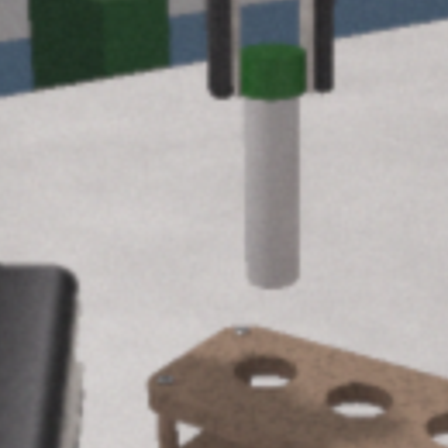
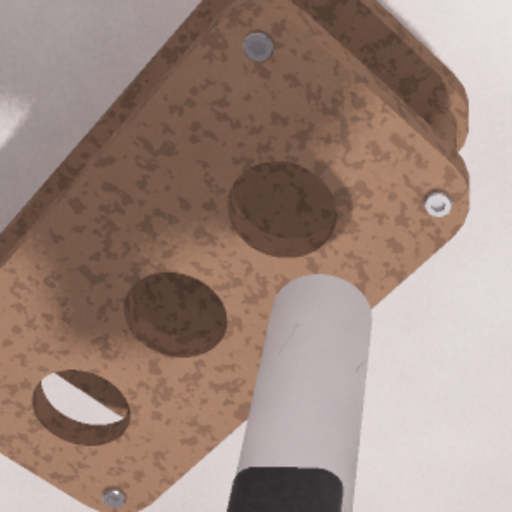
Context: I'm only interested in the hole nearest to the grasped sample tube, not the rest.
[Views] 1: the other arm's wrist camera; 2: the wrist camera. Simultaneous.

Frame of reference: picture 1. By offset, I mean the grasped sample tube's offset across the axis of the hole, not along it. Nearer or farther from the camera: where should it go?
nearer

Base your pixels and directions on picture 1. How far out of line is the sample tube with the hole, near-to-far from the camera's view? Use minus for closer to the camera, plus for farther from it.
+7.9 mm

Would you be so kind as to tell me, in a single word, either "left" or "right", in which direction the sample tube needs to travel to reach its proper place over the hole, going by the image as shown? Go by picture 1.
left

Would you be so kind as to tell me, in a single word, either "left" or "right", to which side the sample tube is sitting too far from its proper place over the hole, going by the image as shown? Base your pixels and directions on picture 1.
right

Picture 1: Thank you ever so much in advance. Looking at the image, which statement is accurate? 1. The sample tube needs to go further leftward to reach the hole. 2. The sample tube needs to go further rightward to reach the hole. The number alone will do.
1
